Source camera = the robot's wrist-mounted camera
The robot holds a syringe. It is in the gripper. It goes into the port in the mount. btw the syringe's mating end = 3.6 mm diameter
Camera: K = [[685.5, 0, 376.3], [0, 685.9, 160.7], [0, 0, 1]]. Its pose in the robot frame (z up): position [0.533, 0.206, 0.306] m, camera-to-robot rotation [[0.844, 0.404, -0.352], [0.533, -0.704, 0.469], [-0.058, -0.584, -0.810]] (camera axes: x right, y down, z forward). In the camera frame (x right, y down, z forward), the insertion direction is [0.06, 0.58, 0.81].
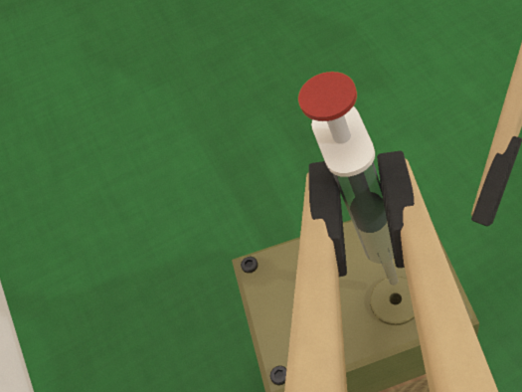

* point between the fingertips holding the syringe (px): (358, 174)
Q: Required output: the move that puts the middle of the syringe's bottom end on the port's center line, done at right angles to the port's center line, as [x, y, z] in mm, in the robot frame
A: [2.1, -2.8, 0.0]
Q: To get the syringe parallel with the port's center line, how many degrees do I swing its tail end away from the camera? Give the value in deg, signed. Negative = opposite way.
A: 1
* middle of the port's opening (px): (395, 298)
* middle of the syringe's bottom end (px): (393, 281)
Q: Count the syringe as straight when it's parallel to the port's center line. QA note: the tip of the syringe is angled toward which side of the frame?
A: Right
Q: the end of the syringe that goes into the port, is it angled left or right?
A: right
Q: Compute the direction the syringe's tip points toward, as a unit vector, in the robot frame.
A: [0.09, 0.07, -0.99]
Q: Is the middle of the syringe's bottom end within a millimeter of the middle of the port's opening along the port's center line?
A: no
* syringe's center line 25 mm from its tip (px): (380, 244)
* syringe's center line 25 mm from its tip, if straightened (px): (390, 242)
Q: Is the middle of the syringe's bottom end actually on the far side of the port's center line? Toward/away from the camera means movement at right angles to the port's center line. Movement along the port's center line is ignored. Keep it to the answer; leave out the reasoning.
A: yes
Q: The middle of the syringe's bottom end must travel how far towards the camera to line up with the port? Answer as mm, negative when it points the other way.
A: 3.5
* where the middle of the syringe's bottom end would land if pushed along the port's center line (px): (394, 289)
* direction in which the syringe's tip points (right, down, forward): [0.17, 0.56, 0.81]
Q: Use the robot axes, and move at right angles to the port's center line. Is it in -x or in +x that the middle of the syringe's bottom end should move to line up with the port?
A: +x
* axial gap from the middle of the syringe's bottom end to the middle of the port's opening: 5.8 mm
